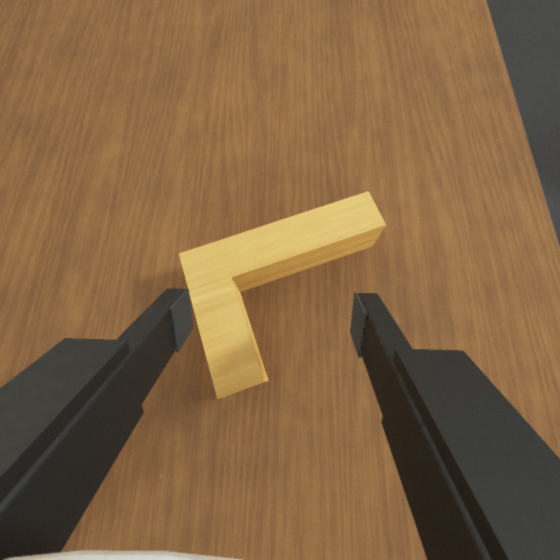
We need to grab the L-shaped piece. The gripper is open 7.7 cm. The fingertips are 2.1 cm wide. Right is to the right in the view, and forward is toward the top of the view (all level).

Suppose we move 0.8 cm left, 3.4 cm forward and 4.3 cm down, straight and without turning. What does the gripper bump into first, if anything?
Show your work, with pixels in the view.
Path of the gripper's tip: [270, 310] to [262, 272]
Height above the table: 6.3 cm to 2.0 cm
After 3.0 cm, a finger hits the L-shaped piece at [200, 301].
Answer: The L-shaped piece

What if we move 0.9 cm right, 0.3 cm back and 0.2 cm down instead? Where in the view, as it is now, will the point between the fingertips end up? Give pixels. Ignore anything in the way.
[289, 316]

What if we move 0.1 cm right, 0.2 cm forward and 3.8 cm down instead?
[276, 319]

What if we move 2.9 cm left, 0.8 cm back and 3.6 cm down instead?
[226, 337]

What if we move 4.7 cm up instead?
[262, 281]

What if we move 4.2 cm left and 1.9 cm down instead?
[195, 317]

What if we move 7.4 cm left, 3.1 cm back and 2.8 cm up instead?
[63, 380]

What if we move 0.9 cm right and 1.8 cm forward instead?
[289, 275]

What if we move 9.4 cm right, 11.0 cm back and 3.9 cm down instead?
[466, 549]
